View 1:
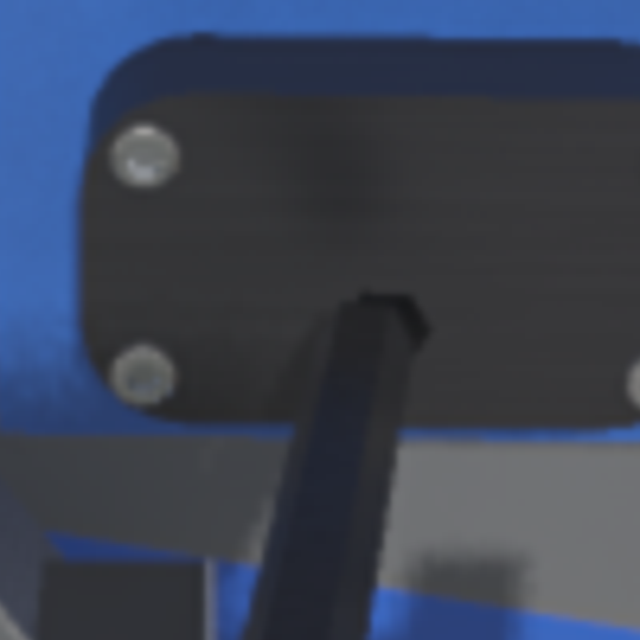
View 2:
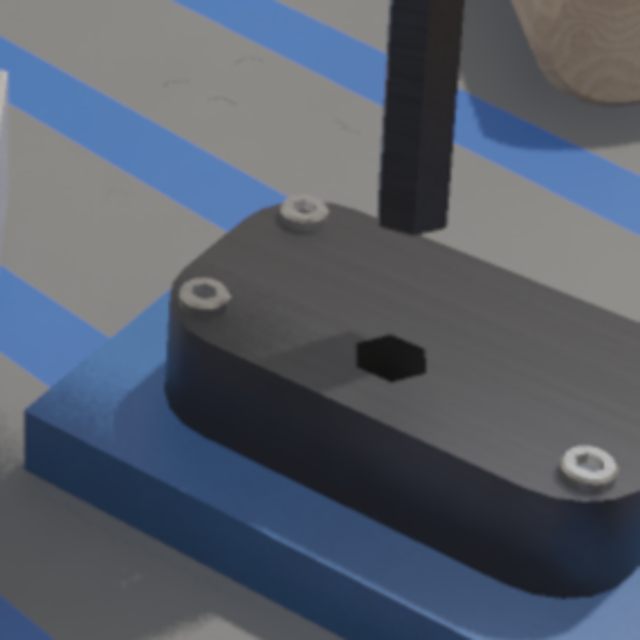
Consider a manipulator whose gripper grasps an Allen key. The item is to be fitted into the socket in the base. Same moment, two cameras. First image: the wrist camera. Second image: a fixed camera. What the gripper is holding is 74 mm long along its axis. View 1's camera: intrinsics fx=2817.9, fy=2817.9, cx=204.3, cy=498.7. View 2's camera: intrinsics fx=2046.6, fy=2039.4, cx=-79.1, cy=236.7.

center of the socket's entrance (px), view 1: [383, 330]
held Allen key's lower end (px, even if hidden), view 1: [365, 341]
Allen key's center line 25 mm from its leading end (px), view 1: [341, 456]
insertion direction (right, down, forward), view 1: [0.00, -0.51, 0.86]
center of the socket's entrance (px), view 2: [390, 358]
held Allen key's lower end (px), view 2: [411, 222]
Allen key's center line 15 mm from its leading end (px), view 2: [420, 91]
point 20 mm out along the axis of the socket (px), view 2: [411, 206]
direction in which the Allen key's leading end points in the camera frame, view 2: [0.04, 0.90, 0.43]
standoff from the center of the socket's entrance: 14 mm
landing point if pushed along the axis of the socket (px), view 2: [397, 322]
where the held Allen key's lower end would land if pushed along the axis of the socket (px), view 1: [357, 269]
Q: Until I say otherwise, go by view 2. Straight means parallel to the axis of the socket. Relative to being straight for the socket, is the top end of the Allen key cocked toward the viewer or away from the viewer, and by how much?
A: Away from the viewer, 9°
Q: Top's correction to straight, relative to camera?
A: 9° toward the camera.
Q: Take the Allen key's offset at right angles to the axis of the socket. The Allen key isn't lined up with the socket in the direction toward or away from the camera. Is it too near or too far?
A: Too far
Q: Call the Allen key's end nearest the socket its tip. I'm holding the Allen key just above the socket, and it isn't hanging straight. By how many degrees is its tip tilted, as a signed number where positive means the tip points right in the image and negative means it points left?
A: 3°
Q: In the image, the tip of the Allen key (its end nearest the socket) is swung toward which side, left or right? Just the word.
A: right
